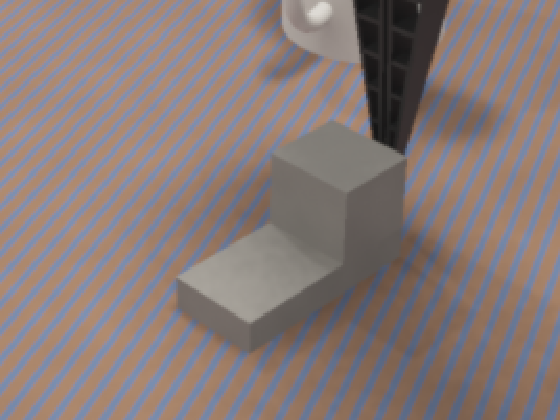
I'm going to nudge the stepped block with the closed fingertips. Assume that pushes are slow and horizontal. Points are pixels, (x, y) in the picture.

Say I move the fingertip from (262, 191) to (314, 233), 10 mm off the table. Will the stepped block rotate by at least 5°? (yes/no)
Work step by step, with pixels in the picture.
In the picture, it goes mostly right.
The center of mass is at (313, 229). Projected to the push's height, it's at (313, 247).
The push's line passes above the center of mass.
Pushing right, above the center of mass, turns it clockwise.
Answer: yes
